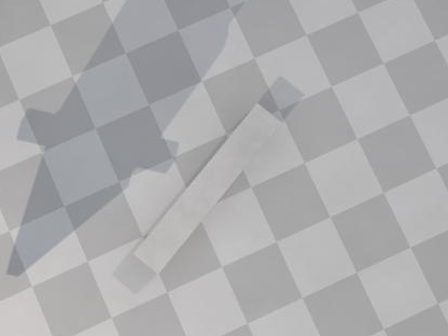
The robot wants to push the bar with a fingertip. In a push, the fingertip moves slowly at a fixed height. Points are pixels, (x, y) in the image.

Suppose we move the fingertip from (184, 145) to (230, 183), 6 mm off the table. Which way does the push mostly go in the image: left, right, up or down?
right

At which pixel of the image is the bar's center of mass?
(208, 187)

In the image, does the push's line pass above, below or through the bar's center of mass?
Above it

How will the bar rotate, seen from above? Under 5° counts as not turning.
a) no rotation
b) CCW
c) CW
c
